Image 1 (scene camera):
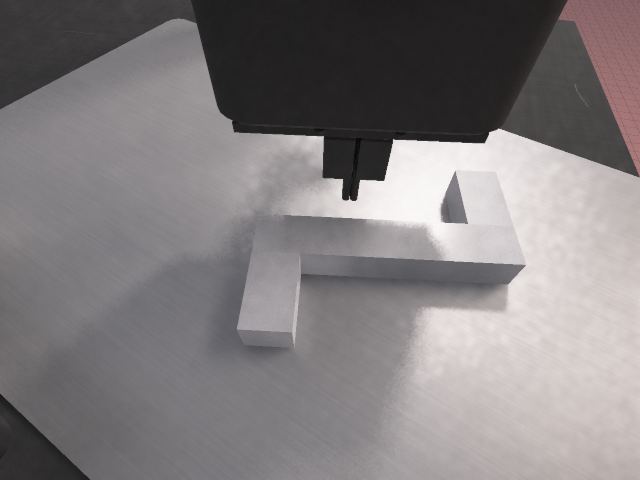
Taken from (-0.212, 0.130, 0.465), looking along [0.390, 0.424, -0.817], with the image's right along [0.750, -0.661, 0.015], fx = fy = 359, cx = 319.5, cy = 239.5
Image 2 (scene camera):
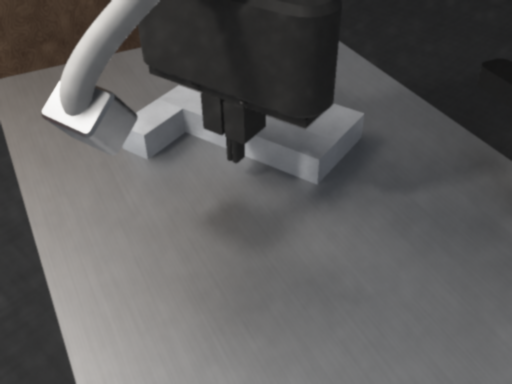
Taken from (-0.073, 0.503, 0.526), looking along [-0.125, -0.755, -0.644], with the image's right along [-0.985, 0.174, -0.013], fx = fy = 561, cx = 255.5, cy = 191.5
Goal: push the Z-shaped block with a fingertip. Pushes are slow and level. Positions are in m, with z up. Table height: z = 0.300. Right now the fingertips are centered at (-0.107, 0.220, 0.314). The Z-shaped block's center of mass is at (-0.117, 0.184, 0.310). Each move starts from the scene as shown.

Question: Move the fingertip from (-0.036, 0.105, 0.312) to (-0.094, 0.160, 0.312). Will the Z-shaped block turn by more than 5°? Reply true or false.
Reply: false

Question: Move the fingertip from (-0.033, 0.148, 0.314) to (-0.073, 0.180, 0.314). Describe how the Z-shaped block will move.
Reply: It slides, and turns counterclockwise by about 5° (seen from above).

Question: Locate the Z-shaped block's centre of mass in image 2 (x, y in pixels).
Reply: (242, 131)

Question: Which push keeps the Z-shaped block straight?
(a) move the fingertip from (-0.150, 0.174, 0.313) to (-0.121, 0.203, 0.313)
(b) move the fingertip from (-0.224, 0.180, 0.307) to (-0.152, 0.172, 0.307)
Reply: (b)

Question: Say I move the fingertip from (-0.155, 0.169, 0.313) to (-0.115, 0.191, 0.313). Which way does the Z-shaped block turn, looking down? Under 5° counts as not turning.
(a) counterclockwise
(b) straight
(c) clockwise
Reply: c

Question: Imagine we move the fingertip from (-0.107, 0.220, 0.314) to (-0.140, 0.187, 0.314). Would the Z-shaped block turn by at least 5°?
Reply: Yes.

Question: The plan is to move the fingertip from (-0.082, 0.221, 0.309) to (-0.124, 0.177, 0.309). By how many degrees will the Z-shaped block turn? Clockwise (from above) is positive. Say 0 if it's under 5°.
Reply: 0

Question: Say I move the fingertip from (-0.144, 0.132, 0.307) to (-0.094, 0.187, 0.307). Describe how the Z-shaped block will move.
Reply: It slides, and turns counterclockwise by about 25° (seen from above).

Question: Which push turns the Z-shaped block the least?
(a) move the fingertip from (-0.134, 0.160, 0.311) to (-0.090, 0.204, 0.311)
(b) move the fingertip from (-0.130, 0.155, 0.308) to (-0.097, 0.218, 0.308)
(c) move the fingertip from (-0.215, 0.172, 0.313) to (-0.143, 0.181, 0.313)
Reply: (c)

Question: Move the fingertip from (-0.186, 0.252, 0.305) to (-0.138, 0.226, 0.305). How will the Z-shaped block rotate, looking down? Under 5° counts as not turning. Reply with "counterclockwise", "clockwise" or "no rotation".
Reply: clockwise

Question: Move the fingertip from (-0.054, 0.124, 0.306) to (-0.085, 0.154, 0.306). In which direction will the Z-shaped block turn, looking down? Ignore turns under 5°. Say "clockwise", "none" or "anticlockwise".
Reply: none

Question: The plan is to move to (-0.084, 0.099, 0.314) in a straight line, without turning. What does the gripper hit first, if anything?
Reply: The Z-shaped block

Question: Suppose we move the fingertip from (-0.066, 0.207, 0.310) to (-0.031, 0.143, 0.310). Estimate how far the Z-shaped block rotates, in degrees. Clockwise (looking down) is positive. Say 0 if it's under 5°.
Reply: 25

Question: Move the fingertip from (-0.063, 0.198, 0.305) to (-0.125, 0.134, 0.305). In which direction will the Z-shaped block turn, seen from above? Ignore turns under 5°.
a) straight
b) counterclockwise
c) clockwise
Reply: c

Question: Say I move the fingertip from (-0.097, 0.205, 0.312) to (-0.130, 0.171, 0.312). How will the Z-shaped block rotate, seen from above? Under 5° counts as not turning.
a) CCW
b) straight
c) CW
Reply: b

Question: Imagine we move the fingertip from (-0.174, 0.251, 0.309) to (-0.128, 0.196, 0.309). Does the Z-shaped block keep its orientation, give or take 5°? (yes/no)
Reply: yes

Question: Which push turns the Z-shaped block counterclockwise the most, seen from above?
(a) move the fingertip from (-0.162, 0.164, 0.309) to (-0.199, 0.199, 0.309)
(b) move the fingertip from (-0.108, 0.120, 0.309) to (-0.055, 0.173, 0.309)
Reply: (b)
